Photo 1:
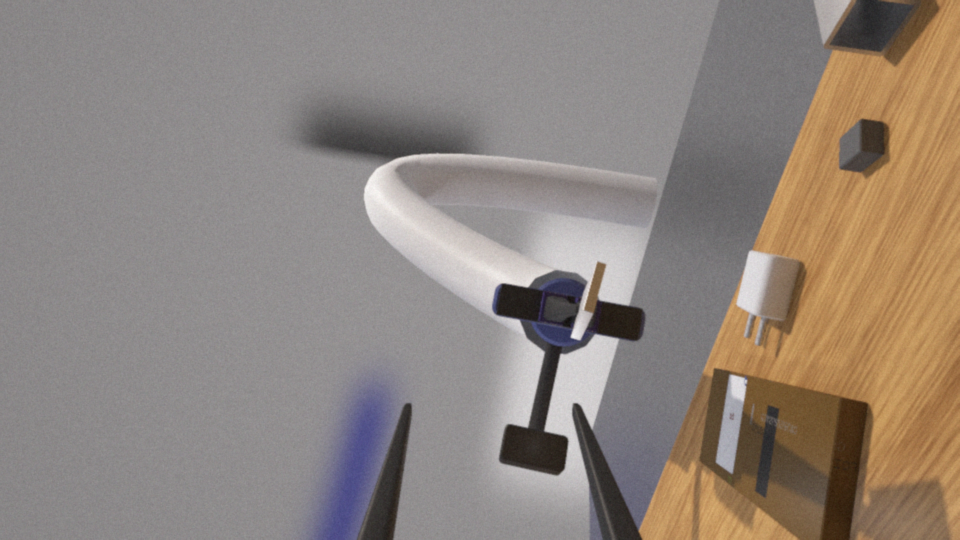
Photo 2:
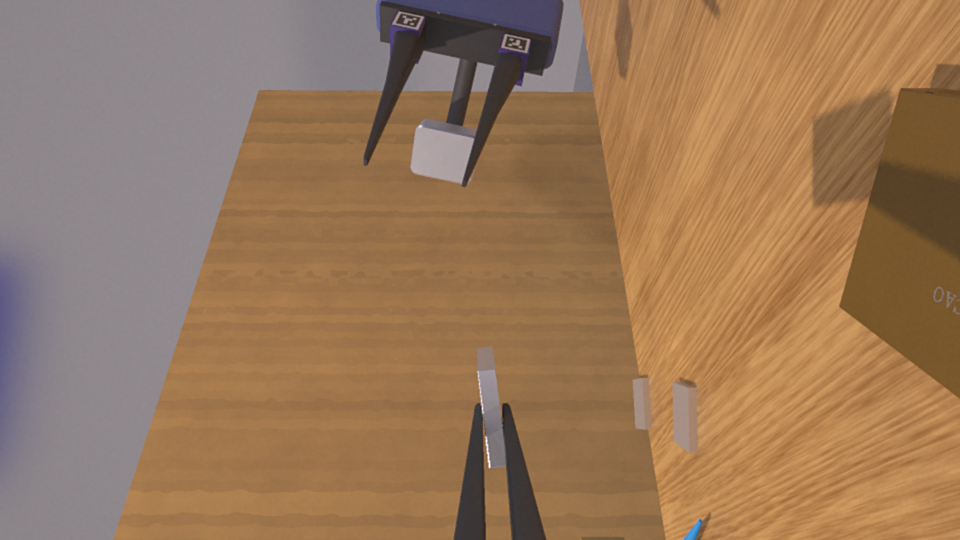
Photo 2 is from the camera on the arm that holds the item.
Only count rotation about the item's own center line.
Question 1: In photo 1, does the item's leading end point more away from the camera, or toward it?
toward
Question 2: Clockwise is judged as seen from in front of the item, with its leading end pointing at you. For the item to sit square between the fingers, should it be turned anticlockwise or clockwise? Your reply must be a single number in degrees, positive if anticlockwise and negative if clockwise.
+7.2
